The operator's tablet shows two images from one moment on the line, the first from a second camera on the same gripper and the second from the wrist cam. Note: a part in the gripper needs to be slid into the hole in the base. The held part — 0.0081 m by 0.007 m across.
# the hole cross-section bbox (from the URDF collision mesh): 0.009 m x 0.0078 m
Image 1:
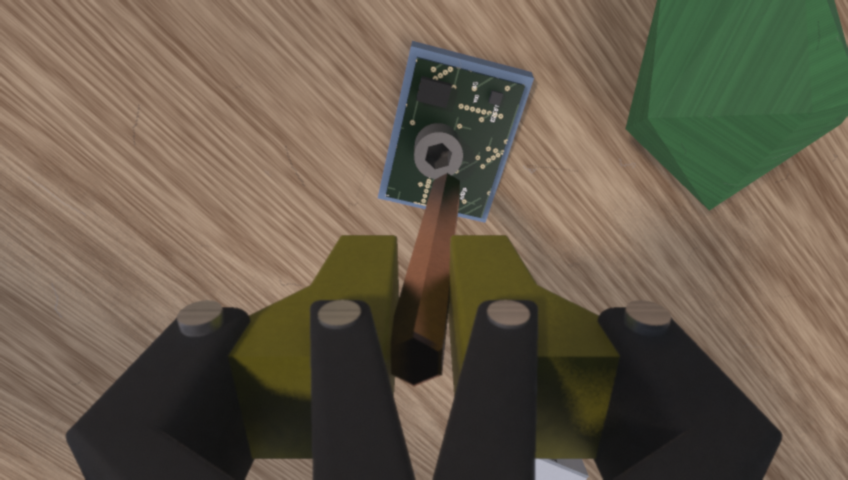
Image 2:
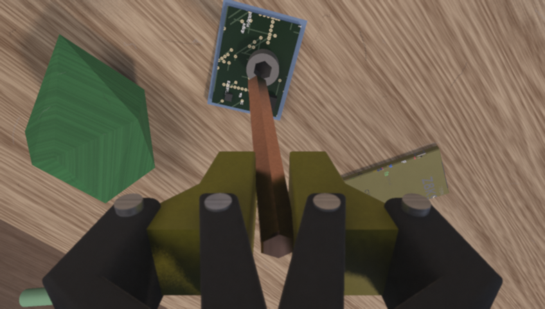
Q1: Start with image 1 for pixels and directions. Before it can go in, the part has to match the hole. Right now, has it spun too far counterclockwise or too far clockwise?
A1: counterclockwise
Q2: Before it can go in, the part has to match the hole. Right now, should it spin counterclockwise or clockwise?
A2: clockwise
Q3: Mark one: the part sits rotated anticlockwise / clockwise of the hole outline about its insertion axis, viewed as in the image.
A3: anticlockwise
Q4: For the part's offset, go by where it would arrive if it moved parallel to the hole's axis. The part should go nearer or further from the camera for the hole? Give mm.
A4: Nearer, 0.7 mm.
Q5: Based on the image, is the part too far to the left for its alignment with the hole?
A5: No
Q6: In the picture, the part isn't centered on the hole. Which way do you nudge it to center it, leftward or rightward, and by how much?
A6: Leftward, 1.6 mm
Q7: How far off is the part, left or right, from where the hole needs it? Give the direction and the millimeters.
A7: 1.6 mm right
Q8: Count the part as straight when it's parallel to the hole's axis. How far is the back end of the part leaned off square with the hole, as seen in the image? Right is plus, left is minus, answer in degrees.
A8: -5°
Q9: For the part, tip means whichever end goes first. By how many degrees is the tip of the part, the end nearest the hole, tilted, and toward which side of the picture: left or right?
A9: 5° to the right
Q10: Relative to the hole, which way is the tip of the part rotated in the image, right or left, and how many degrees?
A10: Right, 5 degrees
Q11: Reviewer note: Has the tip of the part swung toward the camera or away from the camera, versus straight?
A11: The tip has swung 7° away from the camera.
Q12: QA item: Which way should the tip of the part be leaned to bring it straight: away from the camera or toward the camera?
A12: The tip should be leaned 7° toward the camera.
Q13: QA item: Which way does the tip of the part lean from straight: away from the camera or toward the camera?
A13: The tip leans 7° away from the camera.
